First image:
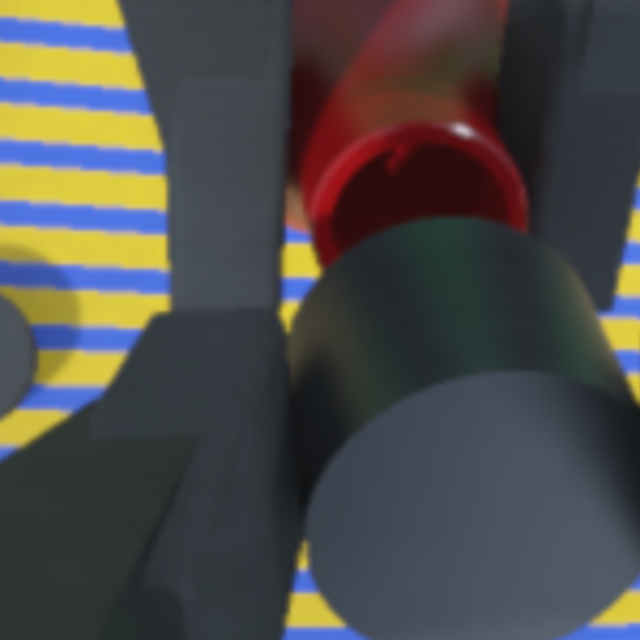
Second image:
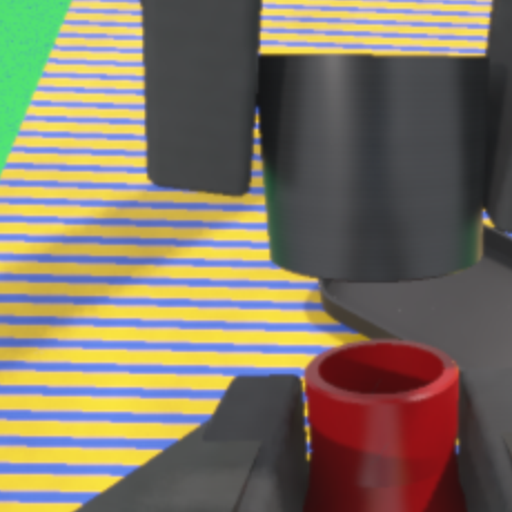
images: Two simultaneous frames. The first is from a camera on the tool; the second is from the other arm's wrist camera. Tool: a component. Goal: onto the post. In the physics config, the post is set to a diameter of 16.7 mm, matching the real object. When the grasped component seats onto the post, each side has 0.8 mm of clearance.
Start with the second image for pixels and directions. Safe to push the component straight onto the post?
Not yet. Swing the component's back end 2° closer to the camera, pivoting on its leading end. Shift the component 5.1 mm closer to the camera. Then slide it straight on.

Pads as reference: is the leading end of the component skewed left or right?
right
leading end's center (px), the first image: (442, 356)
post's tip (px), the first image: (420, 227)
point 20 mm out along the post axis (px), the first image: (469, 361)
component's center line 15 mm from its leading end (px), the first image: (480, 485)
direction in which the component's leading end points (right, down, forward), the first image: [-0.22, -0.56, 0.80]
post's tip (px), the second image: (381, 366)
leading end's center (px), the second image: (376, 255)
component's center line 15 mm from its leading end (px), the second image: (372, 102)
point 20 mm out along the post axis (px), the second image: (376, 173)
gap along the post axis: 10.7 mm
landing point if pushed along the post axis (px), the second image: (378, 349)
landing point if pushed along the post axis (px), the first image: (419, 286)

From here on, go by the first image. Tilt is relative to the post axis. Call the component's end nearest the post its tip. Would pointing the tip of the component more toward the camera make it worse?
Yes

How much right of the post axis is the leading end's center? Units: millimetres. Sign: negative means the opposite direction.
-1.6

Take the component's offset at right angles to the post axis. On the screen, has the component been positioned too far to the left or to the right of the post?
It has been positioned too far to the left.
